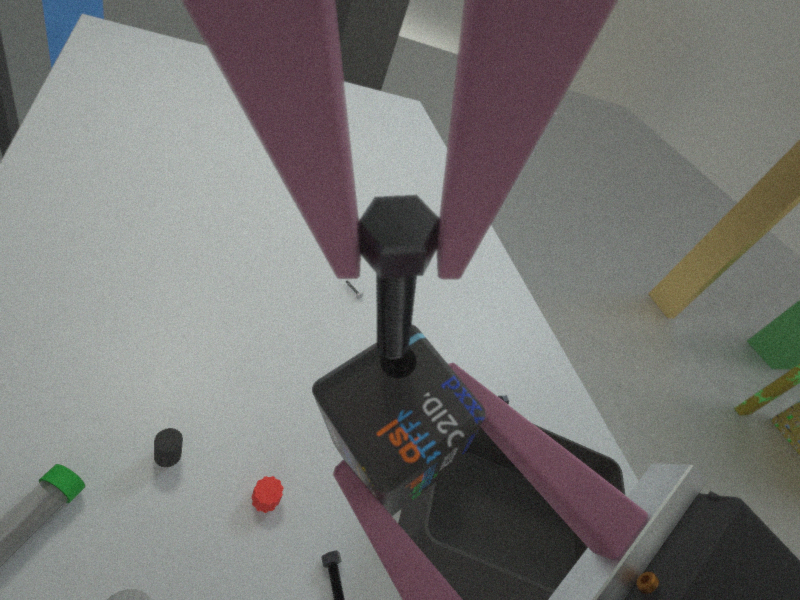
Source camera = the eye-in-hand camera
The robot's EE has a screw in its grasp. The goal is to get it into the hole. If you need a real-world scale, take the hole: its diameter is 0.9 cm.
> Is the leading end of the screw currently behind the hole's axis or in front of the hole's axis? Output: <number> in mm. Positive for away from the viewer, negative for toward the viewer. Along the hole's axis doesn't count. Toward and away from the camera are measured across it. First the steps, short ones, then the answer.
Tip at [392, 345], hole at [398, 361]
Gap along the axis ≈ 3.1 mm
Pushed straight in, it lands at [392, 350]
Its miss has a component of 10.1 px away from the viewer
Scale that way ≈ 3.75 px/mm
Offset = 10.1 / 3.75 = 2.7 mm
So: +2.7
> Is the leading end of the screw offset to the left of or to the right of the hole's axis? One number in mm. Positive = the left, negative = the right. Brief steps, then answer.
Tip at [392, 345], hole at [398, 361]
Gap along the axis ≈ 3.1 mm
Pushed straight in, it lands at [392, 350]
Its miss has a component of 5.8 px to the left
Scale that way ≈ 4.08 px/mm
Offset = 5.8 / 4.08 = 1.4 mm
So: +1.4
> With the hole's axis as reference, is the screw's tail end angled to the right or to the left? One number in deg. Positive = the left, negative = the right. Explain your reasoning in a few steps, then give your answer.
Tip at [392, 345]
30 mm back along its center line: [396, 272]
If it were straight, that would be at [393, 276]
The difference has a component of 3.7 px to the right
At about 5.34 px/mm, that's 3.7 / 5.34 = 0.7 mm
Its tail end leans asin(0.7 / 30) = 1° that way, so its tip points to the left
So: -1
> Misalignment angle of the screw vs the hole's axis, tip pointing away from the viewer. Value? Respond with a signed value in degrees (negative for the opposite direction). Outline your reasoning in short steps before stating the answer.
If it were straight, the screw would be seen about 25° from end-on
It's seen about 27° from end-on
Its tail end leans 27 - 25 = 2° away from the viewer, so its tip points toward the viewer
So: -2
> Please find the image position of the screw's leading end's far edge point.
[393, 331]
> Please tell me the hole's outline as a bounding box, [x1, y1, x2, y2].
[379, 344, 416, 378]
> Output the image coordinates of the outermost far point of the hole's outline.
[398, 344]
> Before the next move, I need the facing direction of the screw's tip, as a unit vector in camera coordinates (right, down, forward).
[-0.04, 0.54, 0.84]
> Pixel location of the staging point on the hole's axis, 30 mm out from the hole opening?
[400, 297]
